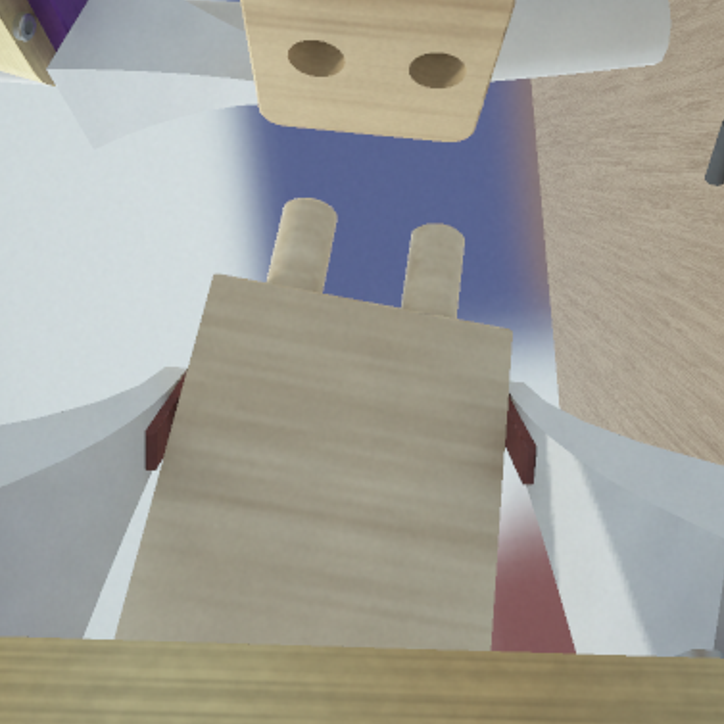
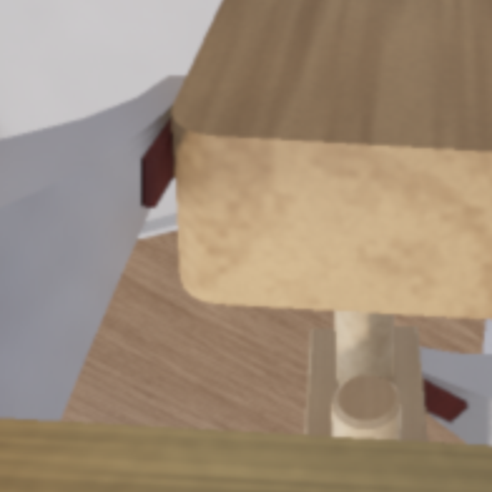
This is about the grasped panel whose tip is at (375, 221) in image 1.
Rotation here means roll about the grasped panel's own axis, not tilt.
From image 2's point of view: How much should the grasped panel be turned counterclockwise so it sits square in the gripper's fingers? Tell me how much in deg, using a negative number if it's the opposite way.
-4.8
